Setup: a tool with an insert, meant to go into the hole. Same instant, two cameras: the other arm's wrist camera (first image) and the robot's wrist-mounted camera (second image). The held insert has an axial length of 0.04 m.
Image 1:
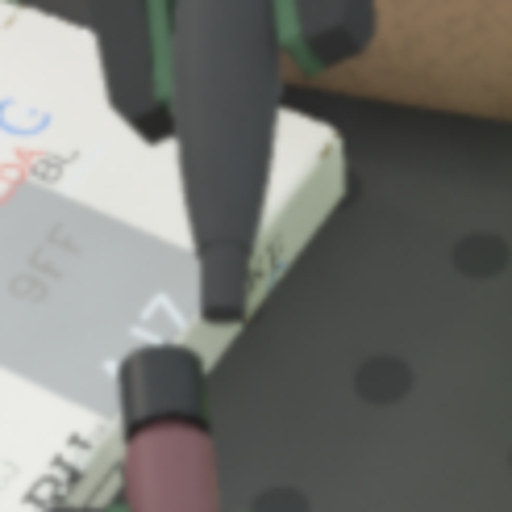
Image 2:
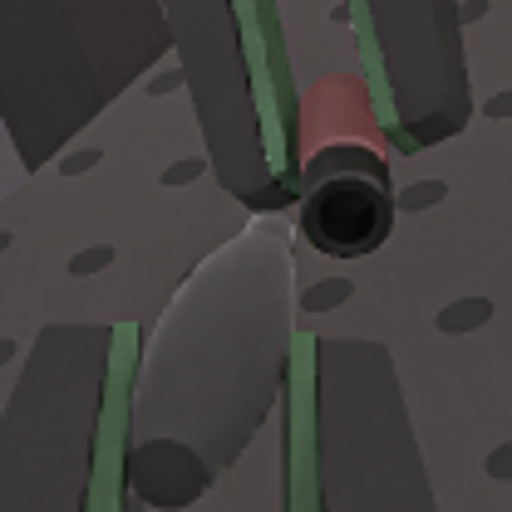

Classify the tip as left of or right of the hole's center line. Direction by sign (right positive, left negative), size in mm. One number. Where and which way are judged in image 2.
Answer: -6
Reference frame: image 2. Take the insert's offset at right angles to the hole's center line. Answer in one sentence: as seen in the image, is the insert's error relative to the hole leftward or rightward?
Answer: Its error is leftward.
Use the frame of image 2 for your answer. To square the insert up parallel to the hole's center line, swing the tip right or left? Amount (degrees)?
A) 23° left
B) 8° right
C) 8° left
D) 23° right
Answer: C
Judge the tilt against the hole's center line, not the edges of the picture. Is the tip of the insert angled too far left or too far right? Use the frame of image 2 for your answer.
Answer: Too far right
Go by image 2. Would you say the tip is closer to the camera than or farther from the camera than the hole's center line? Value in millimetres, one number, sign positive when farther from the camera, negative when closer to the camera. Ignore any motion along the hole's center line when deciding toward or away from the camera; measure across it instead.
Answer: 0
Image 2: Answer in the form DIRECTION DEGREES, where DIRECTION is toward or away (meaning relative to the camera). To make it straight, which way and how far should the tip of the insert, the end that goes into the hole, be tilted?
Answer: toward 3
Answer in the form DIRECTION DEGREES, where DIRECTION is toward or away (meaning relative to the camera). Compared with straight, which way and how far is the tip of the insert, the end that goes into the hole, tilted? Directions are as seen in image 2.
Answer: away 3
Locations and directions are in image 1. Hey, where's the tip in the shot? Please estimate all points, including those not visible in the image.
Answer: (223, 315)
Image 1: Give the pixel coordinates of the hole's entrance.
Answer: (159, 363)
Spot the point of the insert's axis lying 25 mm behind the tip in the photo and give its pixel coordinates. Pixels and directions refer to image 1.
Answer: (227, 34)
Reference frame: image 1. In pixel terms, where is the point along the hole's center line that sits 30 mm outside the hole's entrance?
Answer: (129, 53)
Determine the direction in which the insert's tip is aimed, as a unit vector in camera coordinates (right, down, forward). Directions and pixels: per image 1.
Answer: [-0.03, 0.97, -0.24]
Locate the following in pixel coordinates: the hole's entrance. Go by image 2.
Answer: (347, 216)
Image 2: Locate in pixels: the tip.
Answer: (270, 235)
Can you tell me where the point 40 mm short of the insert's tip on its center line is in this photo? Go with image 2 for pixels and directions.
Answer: (168, 471)
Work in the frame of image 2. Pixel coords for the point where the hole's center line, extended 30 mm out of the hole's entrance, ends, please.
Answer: (359, 400)
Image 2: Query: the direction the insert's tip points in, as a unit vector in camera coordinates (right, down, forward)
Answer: [0.20, -0.48, 0.86]
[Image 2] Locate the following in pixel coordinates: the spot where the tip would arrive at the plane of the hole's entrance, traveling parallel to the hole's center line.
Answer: (270, 222)
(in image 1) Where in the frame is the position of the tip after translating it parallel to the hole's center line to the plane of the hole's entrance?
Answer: (226, 343)
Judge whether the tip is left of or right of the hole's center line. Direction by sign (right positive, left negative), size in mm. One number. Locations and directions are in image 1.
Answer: 5
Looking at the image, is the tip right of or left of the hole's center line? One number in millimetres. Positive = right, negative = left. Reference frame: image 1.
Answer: 5
